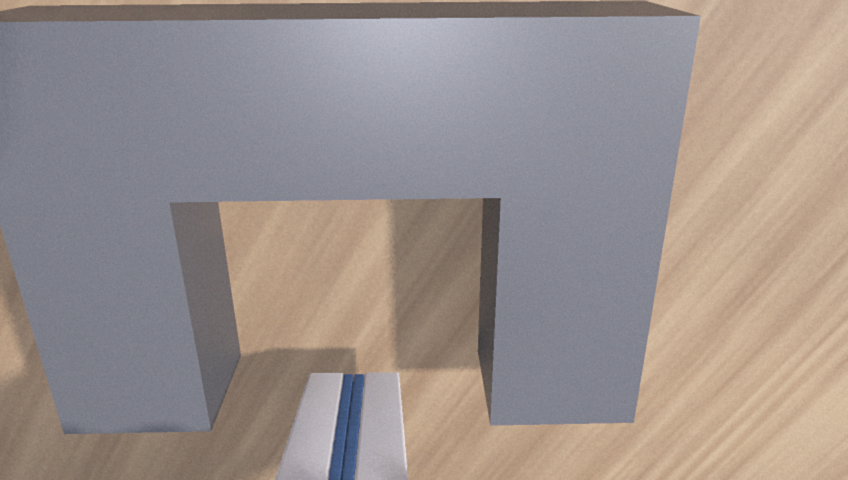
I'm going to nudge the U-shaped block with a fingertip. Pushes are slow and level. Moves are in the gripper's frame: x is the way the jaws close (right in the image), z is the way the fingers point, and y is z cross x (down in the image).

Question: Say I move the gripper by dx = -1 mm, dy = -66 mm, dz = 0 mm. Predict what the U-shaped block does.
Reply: It slides along with almost no turn.
